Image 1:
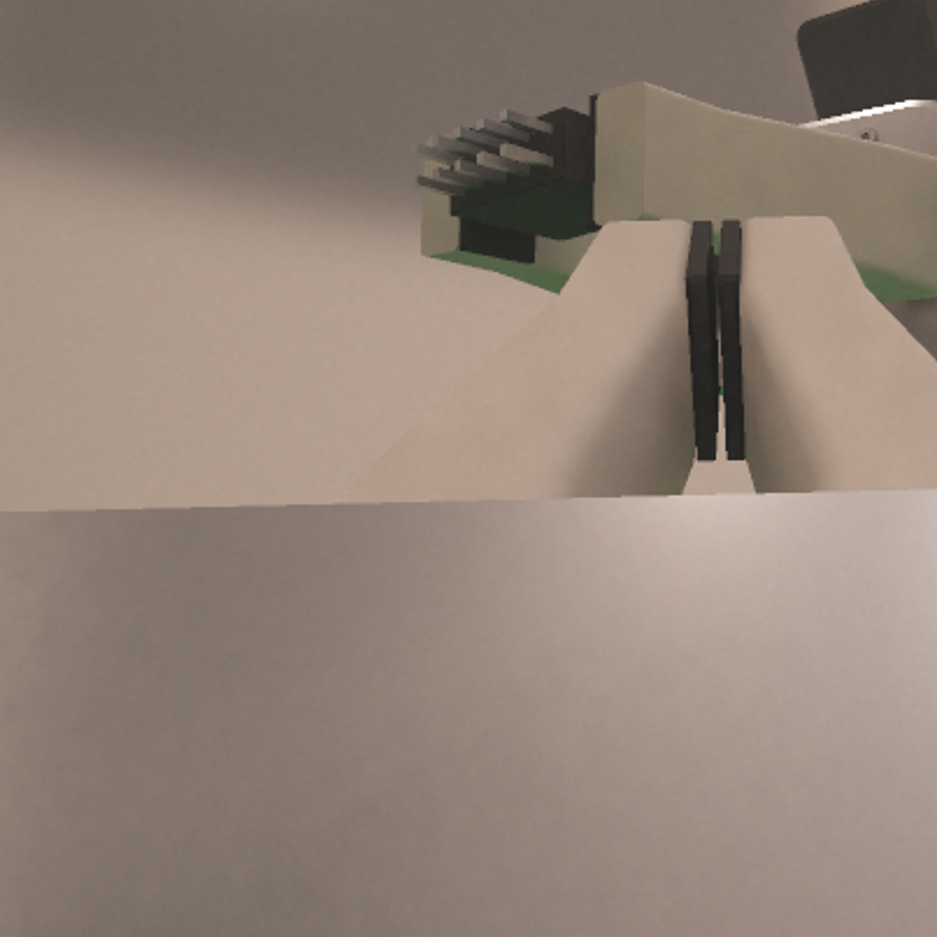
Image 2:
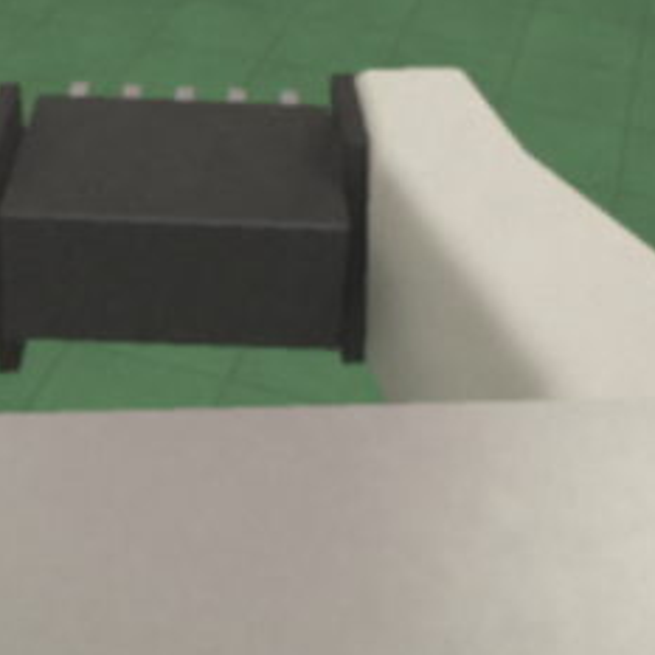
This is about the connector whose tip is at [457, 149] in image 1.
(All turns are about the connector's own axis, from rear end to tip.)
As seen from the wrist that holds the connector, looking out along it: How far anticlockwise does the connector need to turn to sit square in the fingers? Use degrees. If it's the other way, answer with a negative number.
4.1

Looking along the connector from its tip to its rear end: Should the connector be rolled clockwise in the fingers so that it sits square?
yes

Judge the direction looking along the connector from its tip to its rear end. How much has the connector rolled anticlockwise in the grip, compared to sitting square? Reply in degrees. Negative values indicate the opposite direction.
4.1
